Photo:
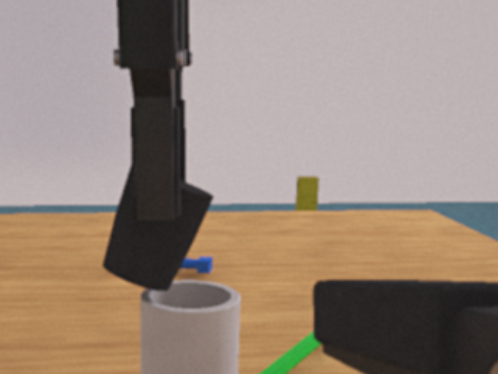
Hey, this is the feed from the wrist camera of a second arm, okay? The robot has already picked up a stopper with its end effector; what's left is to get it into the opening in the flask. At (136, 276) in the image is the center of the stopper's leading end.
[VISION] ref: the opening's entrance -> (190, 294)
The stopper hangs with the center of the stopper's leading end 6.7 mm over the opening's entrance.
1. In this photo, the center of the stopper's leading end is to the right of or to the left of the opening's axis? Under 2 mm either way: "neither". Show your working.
Bottom at (136, 276), opening at (190, 294)
Gap along the axis ≈ 6.7 mm
Pushed straight in, it lands at (136, 294)
Its miss has a component of 54.2 px to the left
Scale that way ≈ 2.85 px/mm
Offset = 54.2 / 2.85 = 19.0 mm
=> left

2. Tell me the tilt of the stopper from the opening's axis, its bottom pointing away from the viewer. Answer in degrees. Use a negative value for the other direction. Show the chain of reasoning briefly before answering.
If it were straight, the stopper would be seen about 73° from end-on
It's seen about 77° from end-on
Its back end leans 77 - 73 = 4° away from the viewer, so its bottom points toward the viewer
=> -4

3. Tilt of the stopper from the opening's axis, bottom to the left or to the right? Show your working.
Bottom at (136, 276)
20 mm back along its center line: (156, 223)
If it were straight, that would be at (135, 220)
The difference has a component of 20.7 px to the right
At about 2.94 px/mm, that's 20.7 / 2.94 = 7.0 mm
Its back end leans asin(7.0 / 20) = 20° that way, so its bottom points to the left
=> left

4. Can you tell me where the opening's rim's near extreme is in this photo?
(191, 308)

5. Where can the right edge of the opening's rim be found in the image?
(231, 294)

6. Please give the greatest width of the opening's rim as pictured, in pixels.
82 px

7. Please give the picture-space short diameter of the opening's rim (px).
26 px

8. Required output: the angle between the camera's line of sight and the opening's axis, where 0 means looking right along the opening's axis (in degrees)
71°

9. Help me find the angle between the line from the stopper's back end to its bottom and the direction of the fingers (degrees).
22°

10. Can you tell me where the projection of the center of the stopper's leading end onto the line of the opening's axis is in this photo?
(190, 276)

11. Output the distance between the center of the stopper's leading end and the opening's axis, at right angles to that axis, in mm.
19.0 mm
